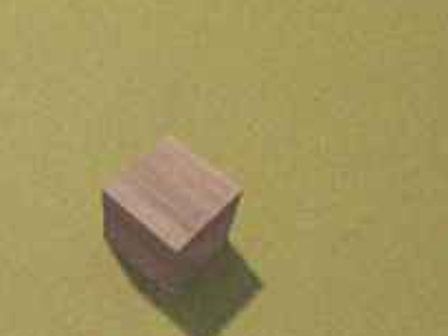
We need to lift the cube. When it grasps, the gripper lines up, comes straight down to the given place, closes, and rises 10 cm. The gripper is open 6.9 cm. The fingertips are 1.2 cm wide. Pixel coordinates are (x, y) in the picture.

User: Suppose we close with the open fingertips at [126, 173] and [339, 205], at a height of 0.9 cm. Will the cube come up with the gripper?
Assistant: No.
